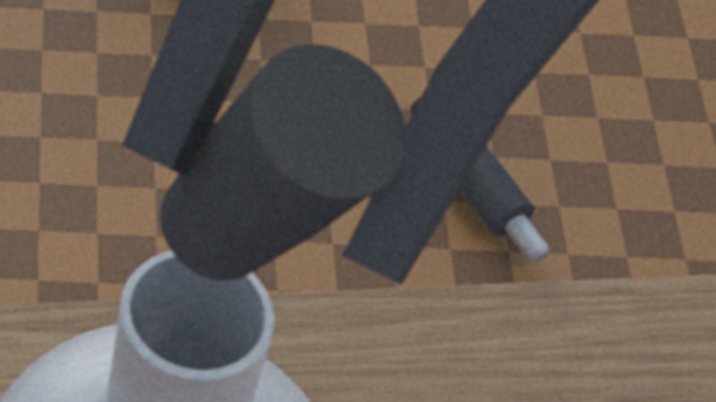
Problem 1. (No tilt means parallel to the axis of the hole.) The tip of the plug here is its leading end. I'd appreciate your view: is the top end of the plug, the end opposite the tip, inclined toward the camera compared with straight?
Yes

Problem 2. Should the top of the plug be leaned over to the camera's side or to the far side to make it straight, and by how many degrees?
To the far side, 9 degrees.

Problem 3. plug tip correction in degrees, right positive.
18

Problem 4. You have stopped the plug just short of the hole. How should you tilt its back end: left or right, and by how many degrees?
Left, 18°
